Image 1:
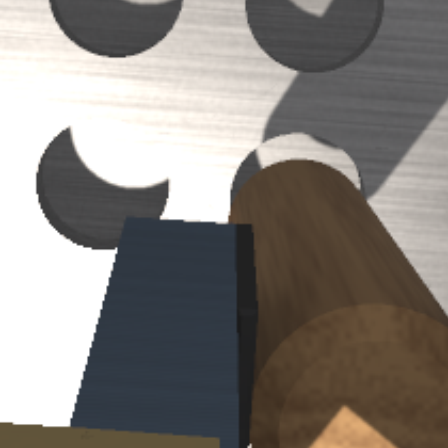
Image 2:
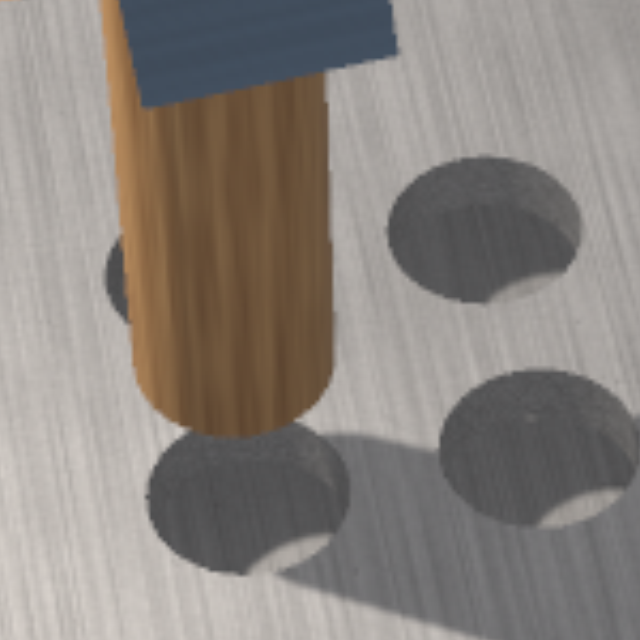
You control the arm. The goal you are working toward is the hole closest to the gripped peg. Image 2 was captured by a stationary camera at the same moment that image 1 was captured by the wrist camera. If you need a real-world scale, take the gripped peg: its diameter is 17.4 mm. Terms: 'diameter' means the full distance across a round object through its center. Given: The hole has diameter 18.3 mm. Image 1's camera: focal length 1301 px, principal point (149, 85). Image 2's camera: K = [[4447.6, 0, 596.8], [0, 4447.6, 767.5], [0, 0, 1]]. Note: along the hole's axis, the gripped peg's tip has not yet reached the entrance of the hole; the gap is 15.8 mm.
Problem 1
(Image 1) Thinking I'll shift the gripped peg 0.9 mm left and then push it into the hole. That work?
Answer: Not yet. That move goes the wrong way. Shift the gripped peg 0.9 mm right. Then guide it straight in.
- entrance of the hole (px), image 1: (297, 200)
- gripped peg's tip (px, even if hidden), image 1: (297, 226)
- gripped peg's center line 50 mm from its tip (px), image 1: (342, 344)
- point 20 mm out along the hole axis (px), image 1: (307, 234)
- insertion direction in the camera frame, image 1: [0.06, -0.11, 0.99]
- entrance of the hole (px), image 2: (248, 493)
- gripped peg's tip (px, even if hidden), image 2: (235, 372)
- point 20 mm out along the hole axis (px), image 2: (234, 349)
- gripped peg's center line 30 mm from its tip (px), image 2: (220, 138)
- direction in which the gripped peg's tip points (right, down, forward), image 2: [-0.03, 0.56, 0.83]
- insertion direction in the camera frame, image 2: [0.00, 0.57, 0.82]
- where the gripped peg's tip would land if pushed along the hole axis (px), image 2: (246, 486)
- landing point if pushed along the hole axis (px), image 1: (290, 200)
